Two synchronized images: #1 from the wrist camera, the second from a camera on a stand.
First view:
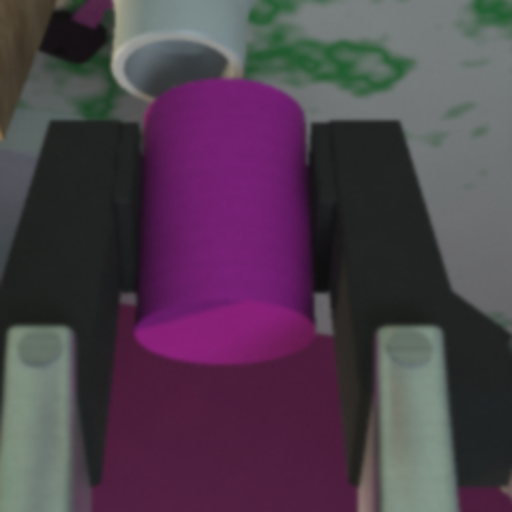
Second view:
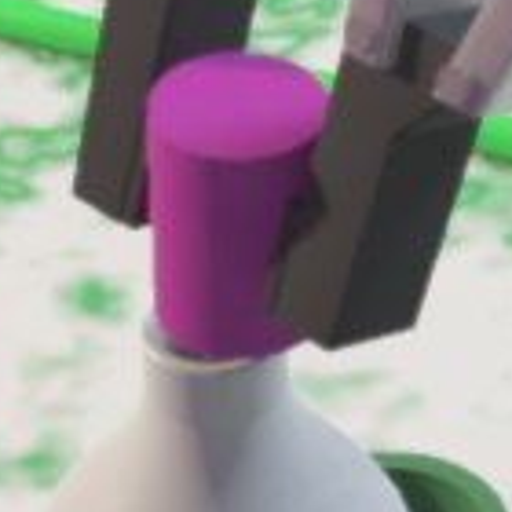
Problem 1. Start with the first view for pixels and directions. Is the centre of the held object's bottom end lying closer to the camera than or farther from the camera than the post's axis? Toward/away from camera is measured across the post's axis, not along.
Farther

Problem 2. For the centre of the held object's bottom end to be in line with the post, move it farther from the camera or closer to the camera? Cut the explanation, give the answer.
Closer

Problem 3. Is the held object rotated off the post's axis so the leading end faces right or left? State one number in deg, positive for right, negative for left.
-1
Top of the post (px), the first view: (178, 72)
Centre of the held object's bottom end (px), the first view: (224, 122)
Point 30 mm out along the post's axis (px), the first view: (168, 265)
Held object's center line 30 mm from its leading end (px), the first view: (225, 325)
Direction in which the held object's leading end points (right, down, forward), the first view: [0.00, -0.87, 0.50]
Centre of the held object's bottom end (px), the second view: (242, 304)
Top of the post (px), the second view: (213, 325)
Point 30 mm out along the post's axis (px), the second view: (205, 135)
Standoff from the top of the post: 7.6 mm
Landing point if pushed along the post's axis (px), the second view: (243, 351)
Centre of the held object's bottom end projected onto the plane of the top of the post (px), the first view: (225, 77)

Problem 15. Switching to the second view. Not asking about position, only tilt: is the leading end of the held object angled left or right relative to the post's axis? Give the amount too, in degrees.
Left, 1°
